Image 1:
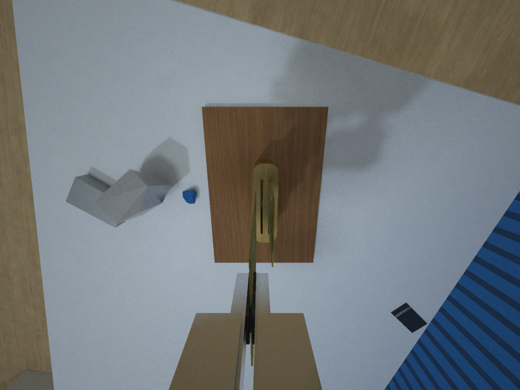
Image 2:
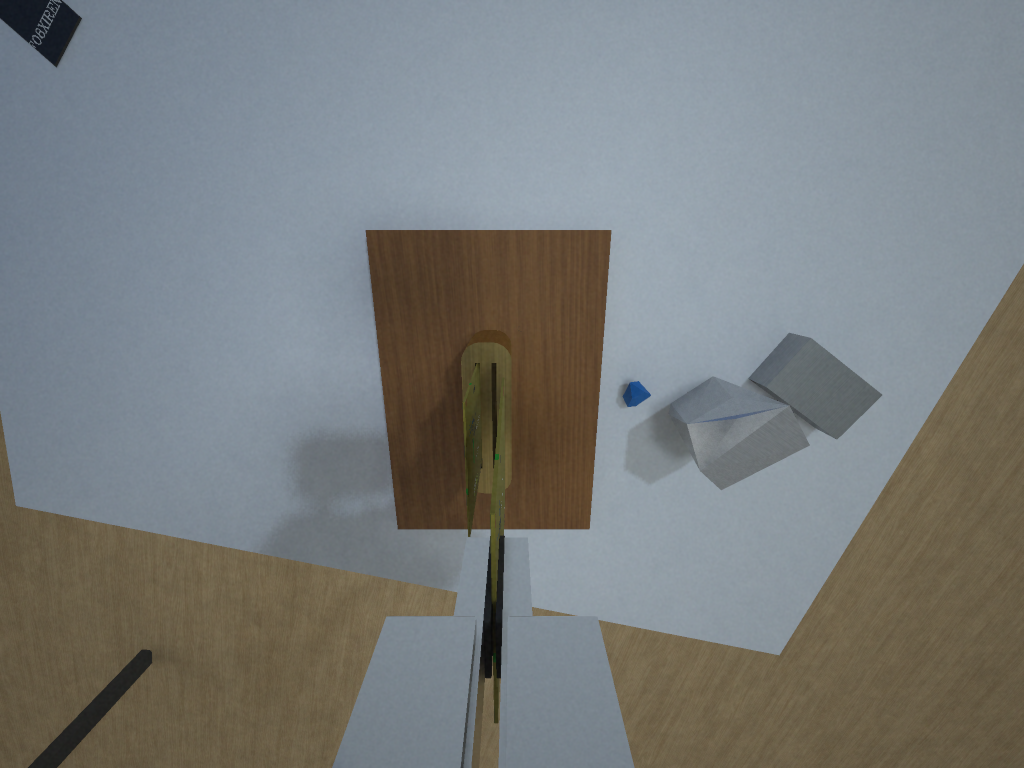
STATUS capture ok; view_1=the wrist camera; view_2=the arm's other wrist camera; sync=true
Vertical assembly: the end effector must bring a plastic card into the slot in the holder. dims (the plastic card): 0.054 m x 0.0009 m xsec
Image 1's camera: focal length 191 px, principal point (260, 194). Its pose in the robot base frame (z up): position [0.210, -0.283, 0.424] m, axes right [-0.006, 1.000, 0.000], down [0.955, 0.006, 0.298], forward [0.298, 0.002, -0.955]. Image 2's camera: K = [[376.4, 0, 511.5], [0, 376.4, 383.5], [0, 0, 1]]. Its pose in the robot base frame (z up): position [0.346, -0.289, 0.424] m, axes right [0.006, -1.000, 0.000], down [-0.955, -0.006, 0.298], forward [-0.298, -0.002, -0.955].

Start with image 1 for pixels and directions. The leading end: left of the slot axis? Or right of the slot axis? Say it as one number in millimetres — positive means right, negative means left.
-5.0

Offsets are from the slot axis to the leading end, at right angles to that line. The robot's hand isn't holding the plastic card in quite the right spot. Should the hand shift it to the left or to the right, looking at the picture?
It should shift it to the right.

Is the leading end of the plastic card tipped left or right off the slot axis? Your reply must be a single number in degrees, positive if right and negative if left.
0.0

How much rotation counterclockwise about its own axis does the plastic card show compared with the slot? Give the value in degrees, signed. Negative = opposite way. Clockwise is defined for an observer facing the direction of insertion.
0.0

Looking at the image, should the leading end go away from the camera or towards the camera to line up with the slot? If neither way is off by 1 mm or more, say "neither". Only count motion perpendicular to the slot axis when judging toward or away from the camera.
Towards

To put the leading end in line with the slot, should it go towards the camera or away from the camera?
Towards

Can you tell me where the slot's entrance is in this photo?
(261, 207)

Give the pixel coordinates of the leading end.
(255, 222)

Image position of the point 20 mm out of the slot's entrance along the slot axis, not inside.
(261, 216)

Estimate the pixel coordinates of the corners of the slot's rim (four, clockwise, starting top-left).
(260, 179), (263, 179), (262, 233), (260, 233)

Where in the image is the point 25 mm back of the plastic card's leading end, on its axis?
(255, 237)

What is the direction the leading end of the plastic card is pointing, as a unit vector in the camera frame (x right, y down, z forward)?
[0.00, -0.30, 0.95]

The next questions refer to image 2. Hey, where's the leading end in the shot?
(503, 439)

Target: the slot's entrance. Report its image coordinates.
(494, 418)

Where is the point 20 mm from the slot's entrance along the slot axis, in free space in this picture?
(492, 435)

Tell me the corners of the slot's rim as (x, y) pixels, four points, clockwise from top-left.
(491, 363), (496, 363), (497, 468), (493, 468)

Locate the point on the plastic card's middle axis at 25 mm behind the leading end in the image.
(502, 470)

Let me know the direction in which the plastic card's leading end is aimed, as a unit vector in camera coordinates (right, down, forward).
[0.00, -0.30, 0.95]

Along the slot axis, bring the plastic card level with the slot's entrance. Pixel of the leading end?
(504, 414)

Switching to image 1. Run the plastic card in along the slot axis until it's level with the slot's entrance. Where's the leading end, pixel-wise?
(256, 209)

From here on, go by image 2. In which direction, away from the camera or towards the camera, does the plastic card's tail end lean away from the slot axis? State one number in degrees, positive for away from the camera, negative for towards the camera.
0.0
